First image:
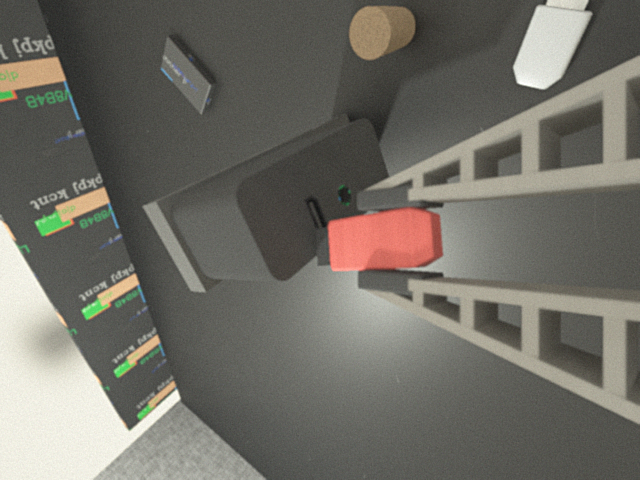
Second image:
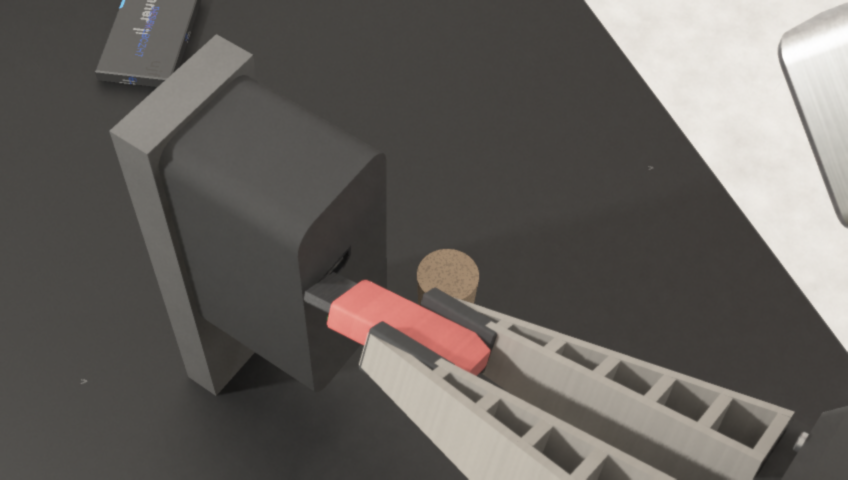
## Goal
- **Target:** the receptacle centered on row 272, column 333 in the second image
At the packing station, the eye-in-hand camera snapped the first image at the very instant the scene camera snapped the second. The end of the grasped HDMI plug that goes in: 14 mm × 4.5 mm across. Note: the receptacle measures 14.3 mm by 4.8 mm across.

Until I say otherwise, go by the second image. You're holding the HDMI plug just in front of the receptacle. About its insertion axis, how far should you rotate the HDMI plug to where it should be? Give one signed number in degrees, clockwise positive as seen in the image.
-29°
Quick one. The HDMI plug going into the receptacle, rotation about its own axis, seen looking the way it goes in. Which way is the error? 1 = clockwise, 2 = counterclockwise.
1
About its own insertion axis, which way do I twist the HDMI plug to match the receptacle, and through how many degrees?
Counterclockwise, through 29 degrees.
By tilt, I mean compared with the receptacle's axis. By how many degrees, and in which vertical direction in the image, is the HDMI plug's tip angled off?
5° down
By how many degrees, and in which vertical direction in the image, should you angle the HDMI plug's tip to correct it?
5° up
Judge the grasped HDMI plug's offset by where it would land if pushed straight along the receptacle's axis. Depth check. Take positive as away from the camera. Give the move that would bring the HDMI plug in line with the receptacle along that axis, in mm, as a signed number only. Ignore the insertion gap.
+11.5
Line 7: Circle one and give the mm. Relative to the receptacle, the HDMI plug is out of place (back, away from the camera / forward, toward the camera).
Forward, toward the camera, 11.5 mm
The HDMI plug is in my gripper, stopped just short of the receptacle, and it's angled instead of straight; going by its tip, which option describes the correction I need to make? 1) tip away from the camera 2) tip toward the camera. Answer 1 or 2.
2
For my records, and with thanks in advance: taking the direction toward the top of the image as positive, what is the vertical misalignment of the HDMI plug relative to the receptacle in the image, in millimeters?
-5.9 mm
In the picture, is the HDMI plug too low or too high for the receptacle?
It's too low in the picture.
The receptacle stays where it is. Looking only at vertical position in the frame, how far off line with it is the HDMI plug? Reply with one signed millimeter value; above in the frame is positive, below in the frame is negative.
-5.9 mm
